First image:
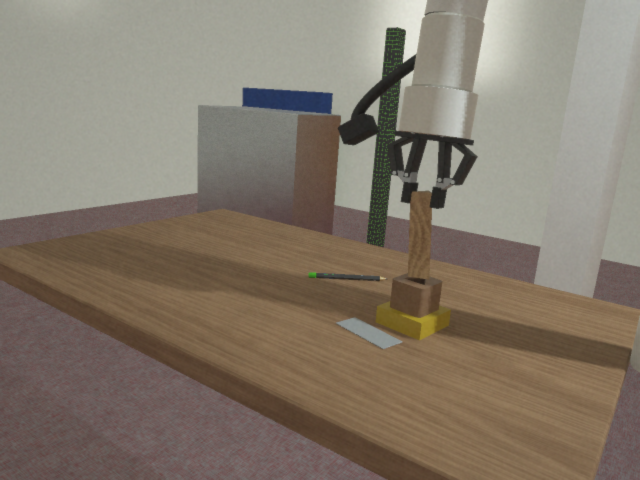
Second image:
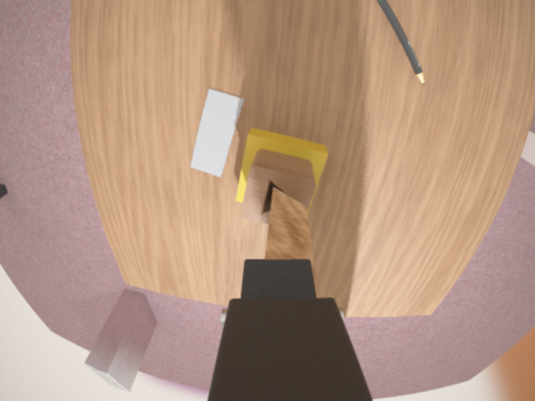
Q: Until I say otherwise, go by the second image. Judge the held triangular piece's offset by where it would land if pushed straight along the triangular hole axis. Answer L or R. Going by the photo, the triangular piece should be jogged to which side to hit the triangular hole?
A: L
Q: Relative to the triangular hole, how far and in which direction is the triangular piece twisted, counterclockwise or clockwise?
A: It's twisted 12° counterclockwise.
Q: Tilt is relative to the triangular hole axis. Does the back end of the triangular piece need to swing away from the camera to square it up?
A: Yes
